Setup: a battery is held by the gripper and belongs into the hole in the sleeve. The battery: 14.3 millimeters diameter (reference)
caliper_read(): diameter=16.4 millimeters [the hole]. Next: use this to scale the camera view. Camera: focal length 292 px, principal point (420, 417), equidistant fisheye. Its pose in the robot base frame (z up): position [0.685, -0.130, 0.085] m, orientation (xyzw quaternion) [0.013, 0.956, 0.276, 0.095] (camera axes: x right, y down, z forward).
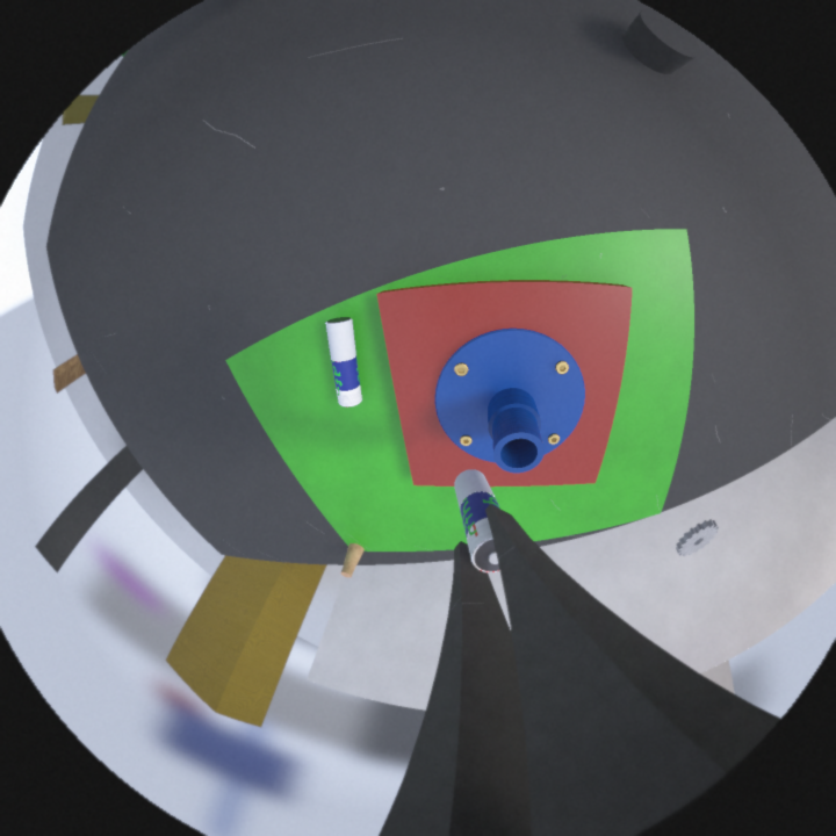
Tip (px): (470, 483)
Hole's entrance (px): (519, 453)
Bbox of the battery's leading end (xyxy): [454, 469, 485, 498]
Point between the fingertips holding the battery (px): (481, 529)
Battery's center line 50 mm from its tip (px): (495, 555)
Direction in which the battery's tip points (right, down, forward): [0.00, -0.22, 0.98]
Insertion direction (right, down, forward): [0.17, -0.53, 0.83]
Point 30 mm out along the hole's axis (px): (525, 507)
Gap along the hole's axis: 5.9 mm
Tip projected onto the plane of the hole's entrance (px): (470, 474)

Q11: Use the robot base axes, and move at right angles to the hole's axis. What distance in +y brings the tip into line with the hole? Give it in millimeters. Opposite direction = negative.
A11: -13.1

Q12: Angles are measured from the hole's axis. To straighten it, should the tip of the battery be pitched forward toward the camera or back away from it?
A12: The tip should be pitched forward toward the camera.

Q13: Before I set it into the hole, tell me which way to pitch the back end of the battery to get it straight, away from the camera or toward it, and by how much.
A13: Away from the camera by 18°

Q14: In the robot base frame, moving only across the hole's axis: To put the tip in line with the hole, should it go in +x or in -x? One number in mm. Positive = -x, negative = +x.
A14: 20.5

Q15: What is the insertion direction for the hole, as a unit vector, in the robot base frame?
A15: [0.00, 0.00, -1.00]

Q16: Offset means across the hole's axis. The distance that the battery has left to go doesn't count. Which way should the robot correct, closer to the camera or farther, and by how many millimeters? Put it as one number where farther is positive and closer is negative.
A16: -10.9 mm

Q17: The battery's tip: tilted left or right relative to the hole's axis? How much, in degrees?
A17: Left, 13°
